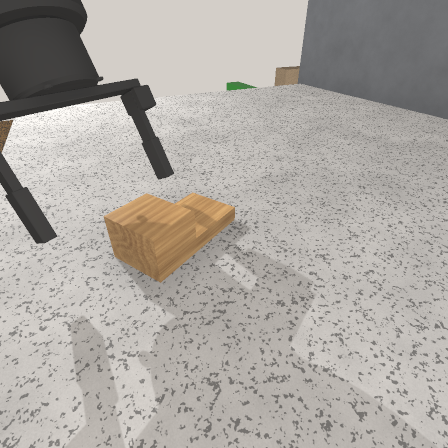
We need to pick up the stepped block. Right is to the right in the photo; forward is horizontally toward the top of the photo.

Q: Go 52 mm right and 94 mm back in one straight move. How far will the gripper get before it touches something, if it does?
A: About 64 mm
